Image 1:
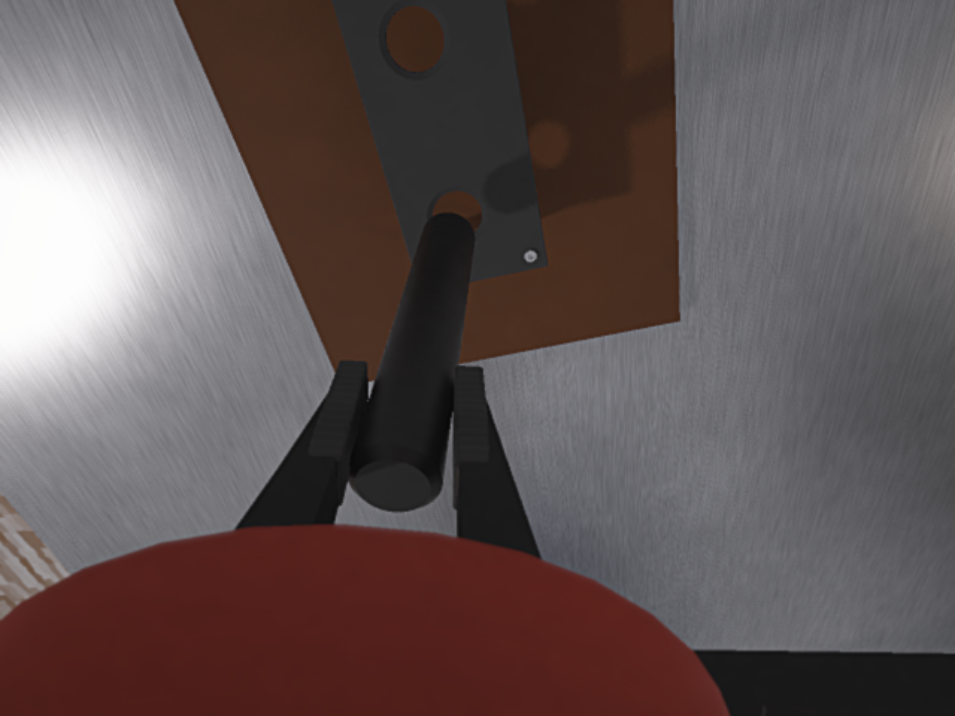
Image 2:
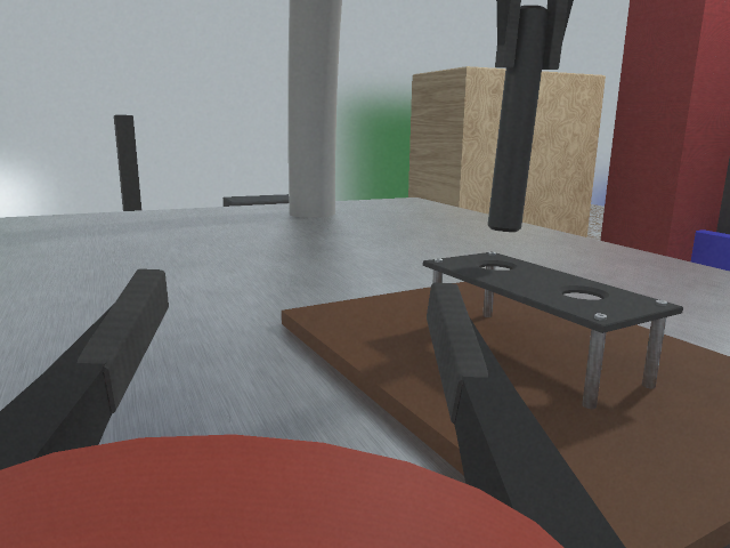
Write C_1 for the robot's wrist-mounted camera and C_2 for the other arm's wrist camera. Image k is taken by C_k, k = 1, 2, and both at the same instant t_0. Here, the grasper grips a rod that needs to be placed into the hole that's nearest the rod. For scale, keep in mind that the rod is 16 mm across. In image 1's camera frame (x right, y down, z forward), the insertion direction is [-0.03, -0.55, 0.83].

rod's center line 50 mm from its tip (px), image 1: (429,323)
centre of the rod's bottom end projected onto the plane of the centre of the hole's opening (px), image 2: (501,264)
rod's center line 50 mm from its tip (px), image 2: (517,123)
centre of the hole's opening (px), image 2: (496,265)
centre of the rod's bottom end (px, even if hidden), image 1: (449,235)
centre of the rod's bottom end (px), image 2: (503,230)
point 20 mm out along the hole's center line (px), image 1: (457,240)
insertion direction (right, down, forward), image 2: [-0.01, 0.97, 0.26]
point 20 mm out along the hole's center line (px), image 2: (499,224)
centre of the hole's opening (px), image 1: (457,217)

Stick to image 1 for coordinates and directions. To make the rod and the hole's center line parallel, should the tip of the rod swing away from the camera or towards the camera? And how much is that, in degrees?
away, 3 degrees

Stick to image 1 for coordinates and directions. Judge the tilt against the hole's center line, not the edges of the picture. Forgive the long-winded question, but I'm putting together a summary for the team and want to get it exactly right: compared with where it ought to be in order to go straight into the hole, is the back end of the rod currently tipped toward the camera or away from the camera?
Away
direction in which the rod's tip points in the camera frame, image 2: [-0.07, 0.98, 0.20]
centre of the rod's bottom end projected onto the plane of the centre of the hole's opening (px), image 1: (449,216)

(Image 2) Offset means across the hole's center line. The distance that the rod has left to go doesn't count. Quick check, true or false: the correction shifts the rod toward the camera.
True

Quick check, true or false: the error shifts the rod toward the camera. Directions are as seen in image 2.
False

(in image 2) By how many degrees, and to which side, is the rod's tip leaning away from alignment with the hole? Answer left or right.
3 degrees, left
